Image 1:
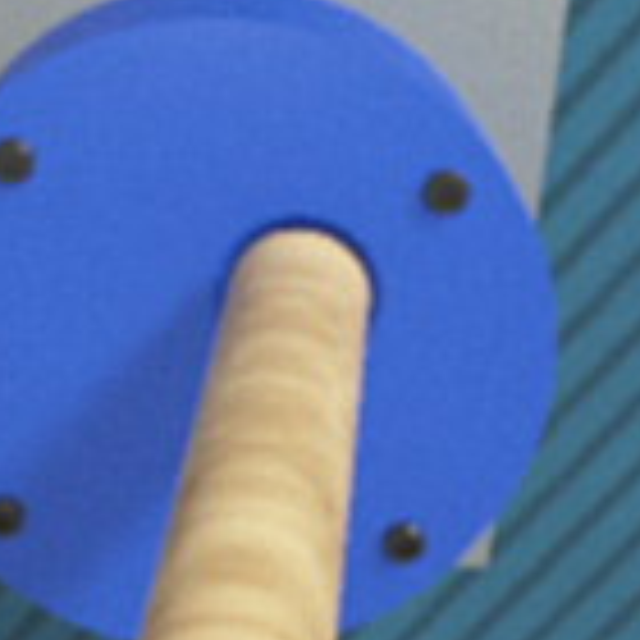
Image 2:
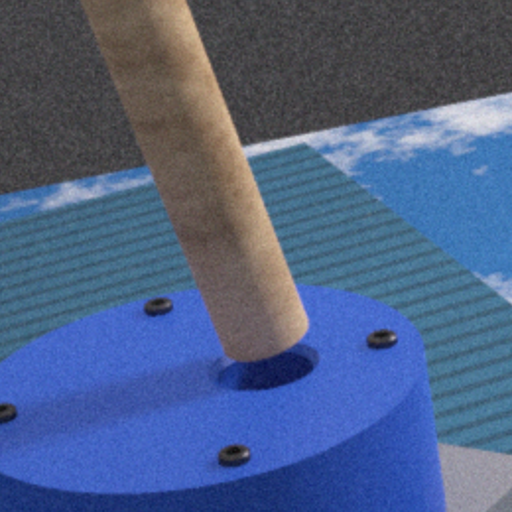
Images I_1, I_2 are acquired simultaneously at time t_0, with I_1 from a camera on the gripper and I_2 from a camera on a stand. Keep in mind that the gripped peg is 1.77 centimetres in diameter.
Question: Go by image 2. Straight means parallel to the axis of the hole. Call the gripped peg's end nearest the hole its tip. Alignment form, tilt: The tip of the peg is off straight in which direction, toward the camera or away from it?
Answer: The tip is off straight by 4° away from the camera.
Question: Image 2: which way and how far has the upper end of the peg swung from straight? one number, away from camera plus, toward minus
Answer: -4°
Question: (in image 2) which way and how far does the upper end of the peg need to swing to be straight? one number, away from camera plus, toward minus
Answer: +4°
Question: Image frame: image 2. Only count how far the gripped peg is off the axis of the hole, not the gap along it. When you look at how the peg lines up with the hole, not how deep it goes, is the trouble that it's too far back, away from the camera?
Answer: Yes
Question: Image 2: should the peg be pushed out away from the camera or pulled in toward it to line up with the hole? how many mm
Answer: pulled in toward the camera, 1.8 mm
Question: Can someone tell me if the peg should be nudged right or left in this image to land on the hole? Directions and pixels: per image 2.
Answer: It should be nudged left.
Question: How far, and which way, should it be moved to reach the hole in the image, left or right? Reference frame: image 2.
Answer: 1.4 mm left
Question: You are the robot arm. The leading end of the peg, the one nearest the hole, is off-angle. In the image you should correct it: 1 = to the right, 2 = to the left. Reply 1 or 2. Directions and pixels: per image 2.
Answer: 2
